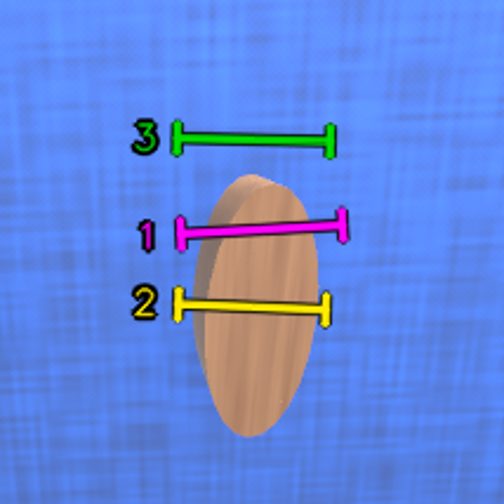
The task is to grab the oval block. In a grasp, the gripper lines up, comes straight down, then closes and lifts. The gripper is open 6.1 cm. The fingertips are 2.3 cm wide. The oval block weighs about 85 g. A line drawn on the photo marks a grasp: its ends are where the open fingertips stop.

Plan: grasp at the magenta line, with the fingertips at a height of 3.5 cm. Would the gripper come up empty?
No.
